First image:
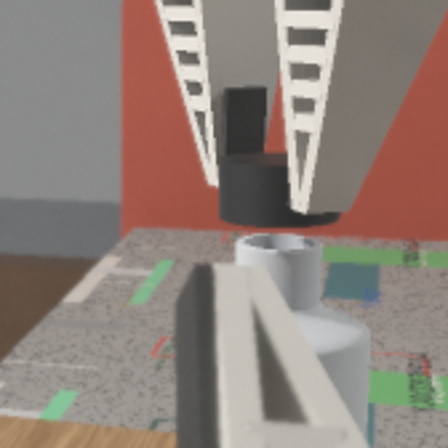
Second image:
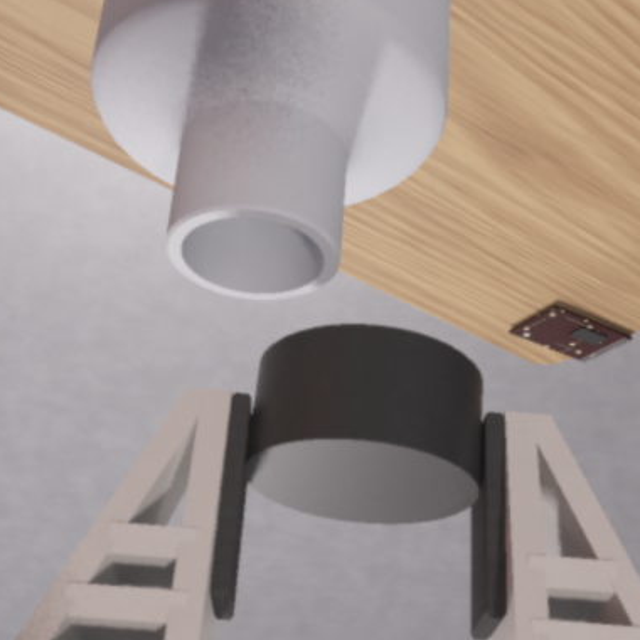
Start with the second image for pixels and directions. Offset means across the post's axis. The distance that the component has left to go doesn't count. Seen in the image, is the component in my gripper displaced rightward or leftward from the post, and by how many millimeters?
Rightward, 12.3 mm
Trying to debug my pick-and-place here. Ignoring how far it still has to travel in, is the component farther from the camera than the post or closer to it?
Farther
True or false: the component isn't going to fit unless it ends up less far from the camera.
True
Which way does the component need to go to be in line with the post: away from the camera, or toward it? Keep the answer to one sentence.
It needs to go toward the camera.
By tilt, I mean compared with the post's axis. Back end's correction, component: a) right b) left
a
